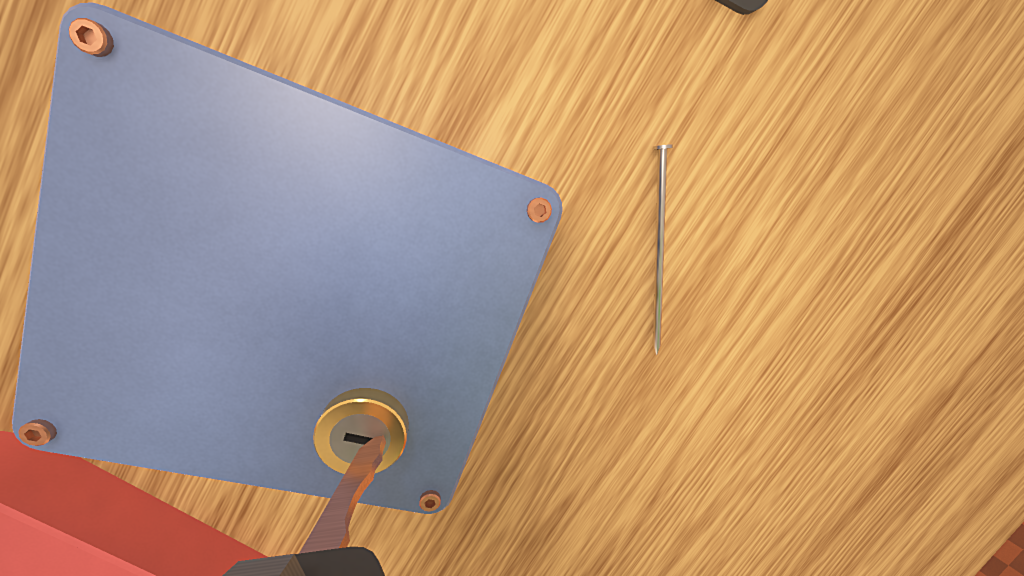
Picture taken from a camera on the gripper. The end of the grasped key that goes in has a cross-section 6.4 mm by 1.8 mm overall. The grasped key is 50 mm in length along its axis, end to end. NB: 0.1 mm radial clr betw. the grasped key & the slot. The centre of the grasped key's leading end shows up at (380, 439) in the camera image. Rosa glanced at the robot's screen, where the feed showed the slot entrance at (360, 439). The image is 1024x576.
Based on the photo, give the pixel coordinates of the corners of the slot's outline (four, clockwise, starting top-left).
(345, 432), (377, 438), (374, 446), (343, 440)

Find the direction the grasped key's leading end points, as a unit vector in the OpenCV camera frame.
[0.02, -0.30, 0.95]

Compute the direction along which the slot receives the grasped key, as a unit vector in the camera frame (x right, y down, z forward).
[-0.16, -0.25, 0.96]

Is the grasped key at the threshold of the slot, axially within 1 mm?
Yes

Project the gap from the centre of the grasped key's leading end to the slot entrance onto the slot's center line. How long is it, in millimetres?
0.3 mm

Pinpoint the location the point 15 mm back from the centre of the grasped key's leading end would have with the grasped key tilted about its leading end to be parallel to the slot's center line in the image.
(365, 493)

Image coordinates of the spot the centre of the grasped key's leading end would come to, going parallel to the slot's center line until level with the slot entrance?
(381, 438)

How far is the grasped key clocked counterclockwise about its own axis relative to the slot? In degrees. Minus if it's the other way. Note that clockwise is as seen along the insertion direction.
32

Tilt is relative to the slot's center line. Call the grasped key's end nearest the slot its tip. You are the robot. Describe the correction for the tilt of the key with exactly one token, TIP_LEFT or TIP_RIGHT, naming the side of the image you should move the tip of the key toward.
TIP_LEFT

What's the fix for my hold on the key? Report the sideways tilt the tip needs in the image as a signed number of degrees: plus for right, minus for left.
-9°

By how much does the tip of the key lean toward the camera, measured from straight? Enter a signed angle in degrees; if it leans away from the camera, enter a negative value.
7°

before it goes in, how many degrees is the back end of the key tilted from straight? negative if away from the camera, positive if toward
-7°
